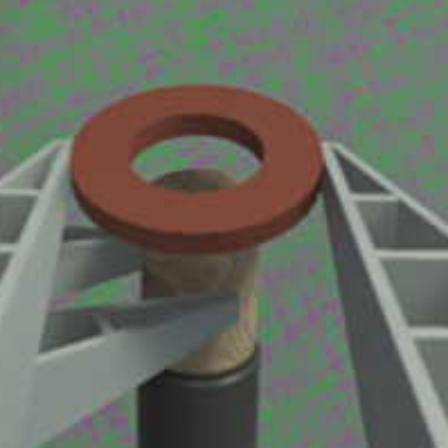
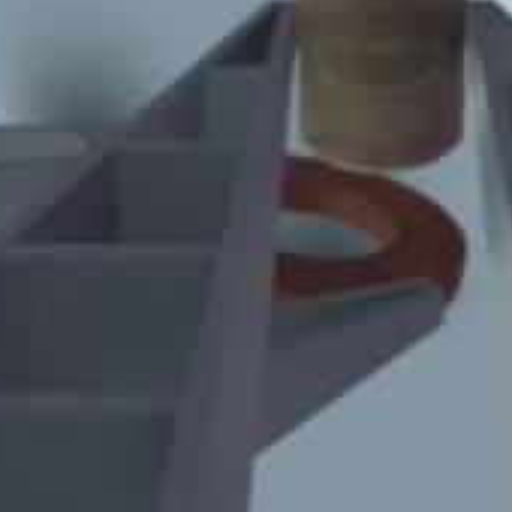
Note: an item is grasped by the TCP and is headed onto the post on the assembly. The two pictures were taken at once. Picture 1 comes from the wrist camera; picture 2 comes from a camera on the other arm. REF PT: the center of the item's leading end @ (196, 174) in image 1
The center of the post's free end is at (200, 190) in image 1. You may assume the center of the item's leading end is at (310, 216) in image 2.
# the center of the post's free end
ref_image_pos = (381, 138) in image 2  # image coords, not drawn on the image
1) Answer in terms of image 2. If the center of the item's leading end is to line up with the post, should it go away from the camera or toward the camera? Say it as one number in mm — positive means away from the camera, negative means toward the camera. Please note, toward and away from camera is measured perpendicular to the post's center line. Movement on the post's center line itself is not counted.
4.8

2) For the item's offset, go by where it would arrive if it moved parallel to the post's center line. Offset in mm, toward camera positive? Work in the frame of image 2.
4.8 mm

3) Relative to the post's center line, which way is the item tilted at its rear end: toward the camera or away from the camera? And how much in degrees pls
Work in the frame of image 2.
Toward, 6°

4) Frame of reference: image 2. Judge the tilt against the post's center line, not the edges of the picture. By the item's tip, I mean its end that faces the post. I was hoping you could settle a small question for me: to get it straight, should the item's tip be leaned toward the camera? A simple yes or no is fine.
Yes

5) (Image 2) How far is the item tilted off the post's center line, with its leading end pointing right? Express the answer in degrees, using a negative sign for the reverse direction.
10

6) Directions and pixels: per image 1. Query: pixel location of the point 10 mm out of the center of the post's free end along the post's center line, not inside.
(200, 131)

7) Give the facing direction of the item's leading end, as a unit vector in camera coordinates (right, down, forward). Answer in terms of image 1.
[0.03, 0.83, 0.55]

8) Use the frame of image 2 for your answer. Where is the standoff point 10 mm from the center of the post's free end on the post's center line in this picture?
(381, 214)

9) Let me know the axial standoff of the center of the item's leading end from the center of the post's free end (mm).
7.3 mm

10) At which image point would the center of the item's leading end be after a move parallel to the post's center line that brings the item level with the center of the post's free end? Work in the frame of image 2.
(309, 159)

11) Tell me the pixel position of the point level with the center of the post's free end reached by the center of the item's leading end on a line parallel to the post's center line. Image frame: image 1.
(195, 218)

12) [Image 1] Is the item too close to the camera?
Yes.

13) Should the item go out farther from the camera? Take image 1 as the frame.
Yes
